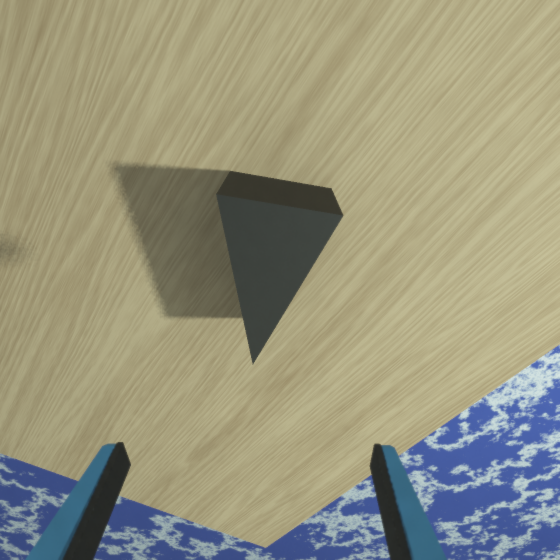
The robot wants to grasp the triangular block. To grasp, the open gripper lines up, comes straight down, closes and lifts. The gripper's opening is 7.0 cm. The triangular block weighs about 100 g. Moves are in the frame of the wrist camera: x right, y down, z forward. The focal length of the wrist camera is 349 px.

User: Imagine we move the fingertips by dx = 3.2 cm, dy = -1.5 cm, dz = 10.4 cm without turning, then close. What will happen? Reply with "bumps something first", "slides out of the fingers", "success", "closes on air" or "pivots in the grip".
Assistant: bumps something first

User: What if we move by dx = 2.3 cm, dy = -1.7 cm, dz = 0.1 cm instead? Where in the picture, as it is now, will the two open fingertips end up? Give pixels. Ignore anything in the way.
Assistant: (208, 391) and (448, 392)

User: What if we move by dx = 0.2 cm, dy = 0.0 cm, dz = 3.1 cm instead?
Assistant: (170, 411) and (355, 412)
